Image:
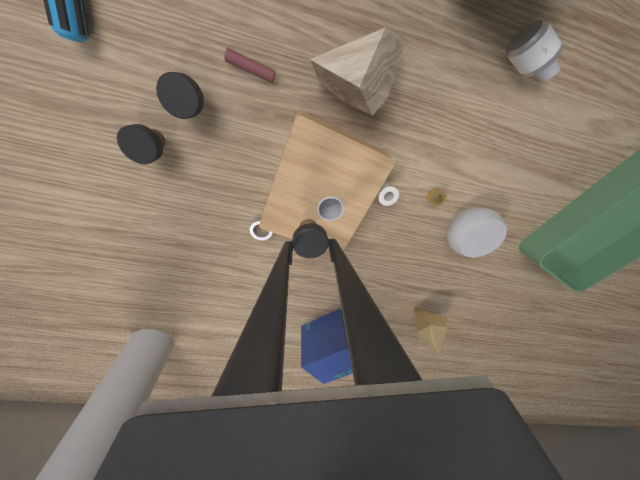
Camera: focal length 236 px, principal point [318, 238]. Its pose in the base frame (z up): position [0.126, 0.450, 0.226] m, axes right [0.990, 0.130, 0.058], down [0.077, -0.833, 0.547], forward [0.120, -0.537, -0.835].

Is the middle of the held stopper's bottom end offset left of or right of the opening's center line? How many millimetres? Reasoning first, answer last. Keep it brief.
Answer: Leading end at [308, 227], opening at [330, 209]
Gap along the axis ≈ 10.3 mm
Pushed straight in, it lands at [308, 221]
Its miss has a component of 24.0 px left
Scale that way ≈ 1.11 px/mm
Offset = 24.0 / 1.11 = 21.6 mm
=> Left, 21.6 mm
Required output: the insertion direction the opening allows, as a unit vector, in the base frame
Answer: [0.00, 0.00, -1.00]
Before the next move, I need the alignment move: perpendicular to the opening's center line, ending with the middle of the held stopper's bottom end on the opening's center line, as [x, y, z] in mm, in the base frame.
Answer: [18.8, 14.3, 0.0]
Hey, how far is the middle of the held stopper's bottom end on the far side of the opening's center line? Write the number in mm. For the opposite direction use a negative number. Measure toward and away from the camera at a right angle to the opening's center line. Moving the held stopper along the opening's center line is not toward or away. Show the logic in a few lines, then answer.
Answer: Leading end at [308, 227], opening at [330, 209]
Gap along the axis ≈ 10.3 mm
Pushed straight in, it lands at [308, 221]
Its miss has a component of 9.0 px away from the camera
Scale that way ≈ 0.98 px/mm
Offset = 9.0 / 0.98 = 9.2 mm
=> +9.2
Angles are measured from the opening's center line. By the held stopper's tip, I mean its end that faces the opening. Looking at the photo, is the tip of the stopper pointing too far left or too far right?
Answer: It's pointing too far left.
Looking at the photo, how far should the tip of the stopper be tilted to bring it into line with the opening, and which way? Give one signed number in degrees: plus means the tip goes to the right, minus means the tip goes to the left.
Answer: 3°
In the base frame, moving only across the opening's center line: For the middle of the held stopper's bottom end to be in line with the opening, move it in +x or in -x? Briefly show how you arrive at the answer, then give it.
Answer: Move right ≈ 21.7 mm, along [0.97, 0.25, 0.00]
Move away from the camera ≈ -9.2 mm, along [0.25, -0.97, 0.00]
x: 21.7 × 0.97 + -9.2 × 0.25 = 18.7 mm
=> +x
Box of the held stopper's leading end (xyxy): [299, 219, 317, 234]
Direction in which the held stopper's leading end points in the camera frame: [-0.11, -0.54, 0.83]
